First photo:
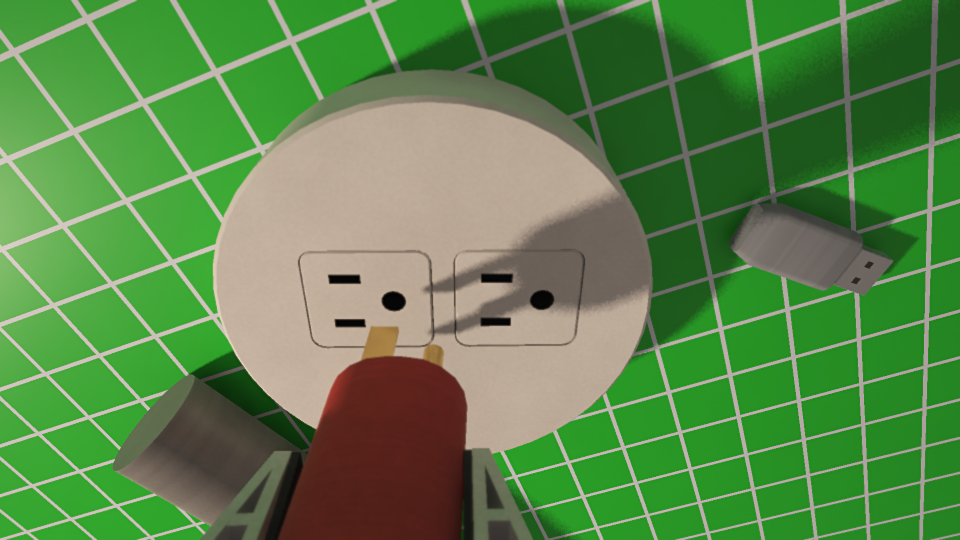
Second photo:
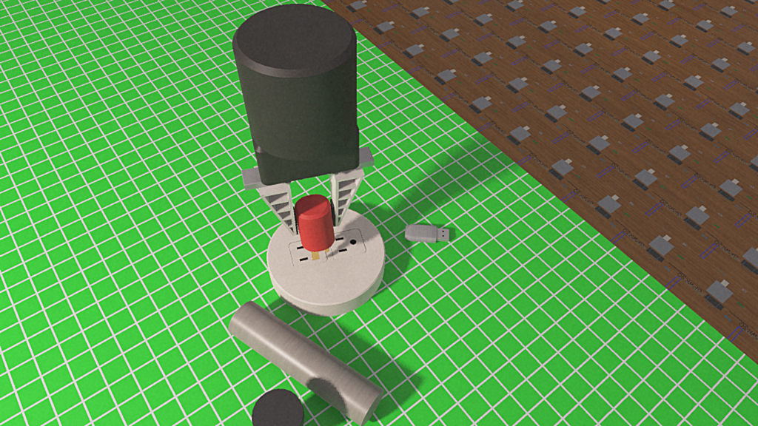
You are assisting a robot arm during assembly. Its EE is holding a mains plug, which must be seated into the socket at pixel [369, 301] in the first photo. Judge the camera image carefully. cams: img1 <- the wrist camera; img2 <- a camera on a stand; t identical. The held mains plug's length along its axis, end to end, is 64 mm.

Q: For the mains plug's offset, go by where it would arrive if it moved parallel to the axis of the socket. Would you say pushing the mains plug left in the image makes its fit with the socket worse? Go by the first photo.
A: No
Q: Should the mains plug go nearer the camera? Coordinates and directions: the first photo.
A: Yes
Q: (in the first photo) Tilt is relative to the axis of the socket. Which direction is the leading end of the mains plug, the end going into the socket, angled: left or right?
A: right
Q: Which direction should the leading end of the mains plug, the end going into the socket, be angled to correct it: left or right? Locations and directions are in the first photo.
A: left
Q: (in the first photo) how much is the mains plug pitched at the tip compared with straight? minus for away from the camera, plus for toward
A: -2°
